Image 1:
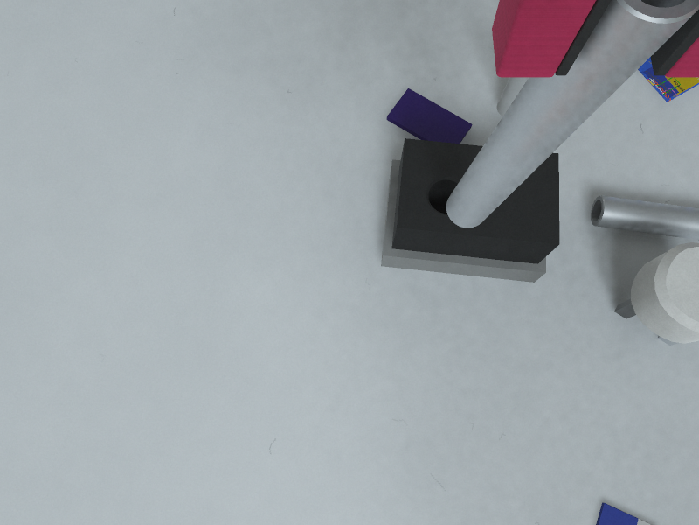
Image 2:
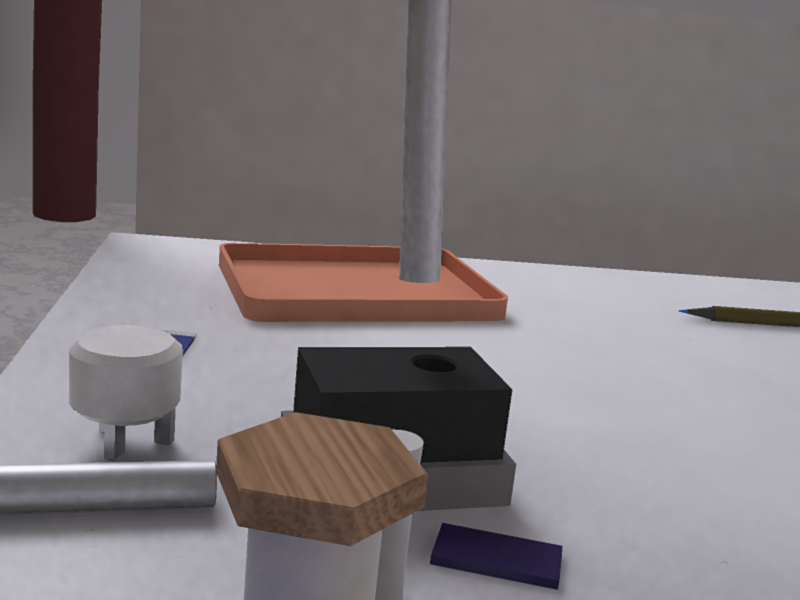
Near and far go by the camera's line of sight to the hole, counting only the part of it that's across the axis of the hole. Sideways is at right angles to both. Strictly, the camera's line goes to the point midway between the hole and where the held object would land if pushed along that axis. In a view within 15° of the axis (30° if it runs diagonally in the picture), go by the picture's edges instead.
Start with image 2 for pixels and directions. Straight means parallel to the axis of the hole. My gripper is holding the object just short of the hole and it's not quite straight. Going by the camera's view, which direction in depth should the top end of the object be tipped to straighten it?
Toward the camera
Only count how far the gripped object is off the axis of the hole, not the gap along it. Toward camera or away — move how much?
14.6 mm toward the camera.
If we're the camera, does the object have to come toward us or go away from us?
toward us
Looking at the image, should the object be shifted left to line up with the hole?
No
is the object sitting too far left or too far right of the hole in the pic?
too far left
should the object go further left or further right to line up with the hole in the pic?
further right
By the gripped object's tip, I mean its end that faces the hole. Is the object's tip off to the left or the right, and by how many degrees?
The right, 4°
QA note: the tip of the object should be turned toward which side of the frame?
Left
